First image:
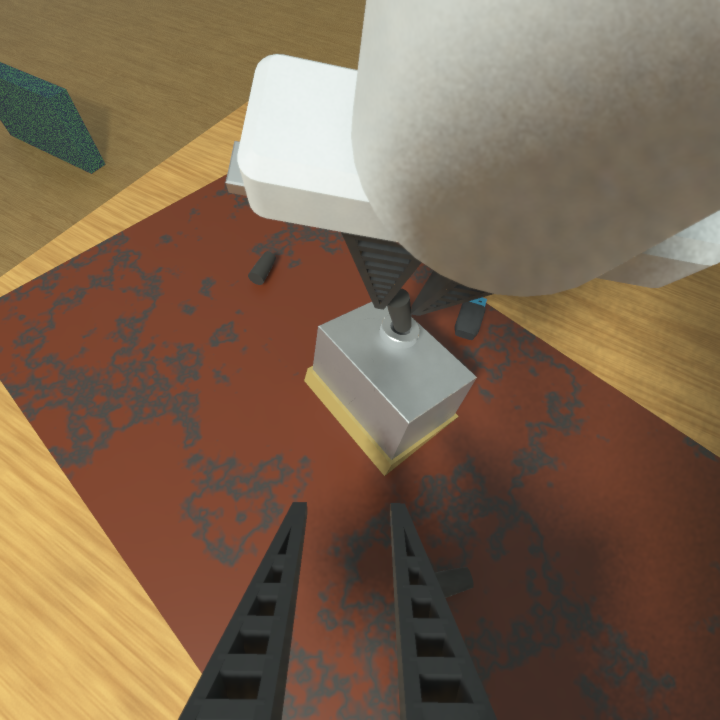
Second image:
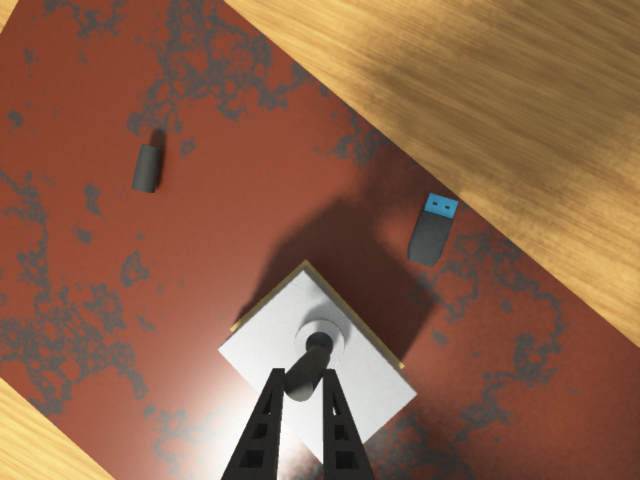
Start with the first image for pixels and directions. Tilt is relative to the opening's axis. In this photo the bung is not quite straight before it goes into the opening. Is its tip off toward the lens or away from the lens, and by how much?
Away from the lens, 15°
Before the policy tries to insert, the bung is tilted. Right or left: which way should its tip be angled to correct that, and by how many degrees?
Left, 17 degrees
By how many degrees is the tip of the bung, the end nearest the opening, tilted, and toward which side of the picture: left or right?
17° to the right
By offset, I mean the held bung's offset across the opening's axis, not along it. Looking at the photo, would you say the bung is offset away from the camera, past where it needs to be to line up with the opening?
No
